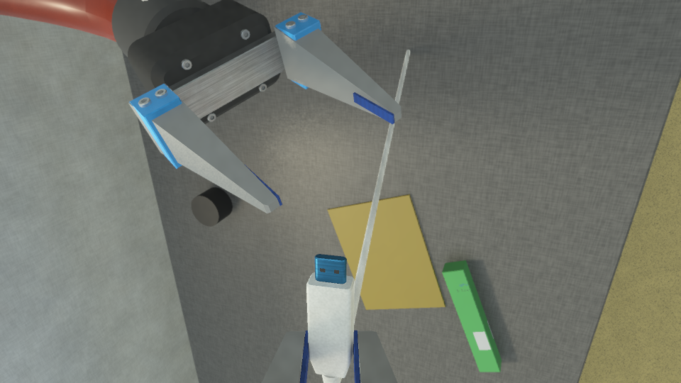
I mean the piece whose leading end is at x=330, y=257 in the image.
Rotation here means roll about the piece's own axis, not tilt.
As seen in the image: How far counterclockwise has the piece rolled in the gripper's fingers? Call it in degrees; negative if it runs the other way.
-11

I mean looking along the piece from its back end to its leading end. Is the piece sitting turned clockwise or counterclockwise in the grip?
counterclockwise

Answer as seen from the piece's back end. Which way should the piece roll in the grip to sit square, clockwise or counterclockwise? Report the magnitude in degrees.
11° clockwise
